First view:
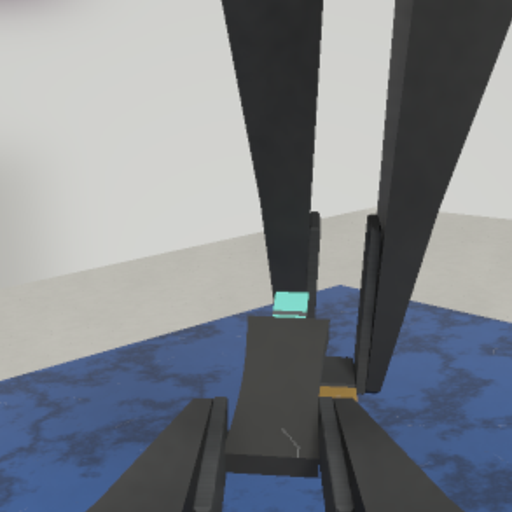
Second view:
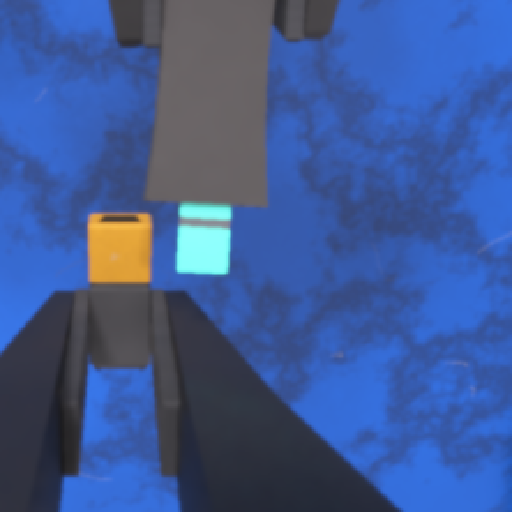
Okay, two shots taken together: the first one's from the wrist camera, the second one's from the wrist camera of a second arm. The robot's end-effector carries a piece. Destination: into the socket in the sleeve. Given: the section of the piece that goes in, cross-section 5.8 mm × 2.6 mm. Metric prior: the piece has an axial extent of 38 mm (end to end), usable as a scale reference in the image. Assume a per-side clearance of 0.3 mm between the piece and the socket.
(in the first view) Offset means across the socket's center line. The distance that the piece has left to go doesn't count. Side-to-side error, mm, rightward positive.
-7.2 mm
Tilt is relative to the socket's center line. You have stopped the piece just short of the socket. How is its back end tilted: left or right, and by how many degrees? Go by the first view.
Left, 4.5°
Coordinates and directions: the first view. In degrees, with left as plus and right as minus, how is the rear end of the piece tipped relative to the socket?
+4.5°
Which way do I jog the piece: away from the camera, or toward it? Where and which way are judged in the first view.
away
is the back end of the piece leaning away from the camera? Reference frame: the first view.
yes
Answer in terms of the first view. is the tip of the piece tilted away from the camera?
no
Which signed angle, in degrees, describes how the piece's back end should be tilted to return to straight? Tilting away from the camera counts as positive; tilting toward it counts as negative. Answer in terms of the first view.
-16.6°
